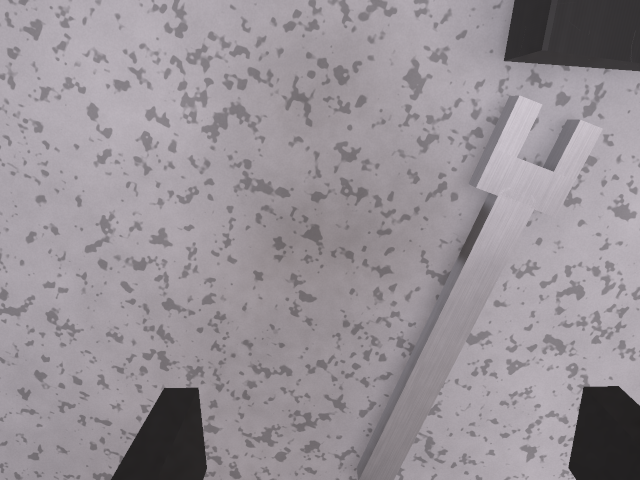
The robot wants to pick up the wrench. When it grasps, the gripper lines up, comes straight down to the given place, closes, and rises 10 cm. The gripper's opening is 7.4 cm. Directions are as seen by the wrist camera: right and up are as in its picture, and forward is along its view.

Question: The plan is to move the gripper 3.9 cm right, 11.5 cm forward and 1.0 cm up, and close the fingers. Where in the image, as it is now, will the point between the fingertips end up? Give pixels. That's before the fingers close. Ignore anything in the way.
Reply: (433, 298)

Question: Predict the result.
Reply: It's held firmly, and lifts cleanly.

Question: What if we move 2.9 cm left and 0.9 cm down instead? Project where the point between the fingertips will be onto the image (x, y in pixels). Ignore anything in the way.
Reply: (241, 472)

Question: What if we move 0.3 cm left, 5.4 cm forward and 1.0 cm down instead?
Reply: (353, 385)
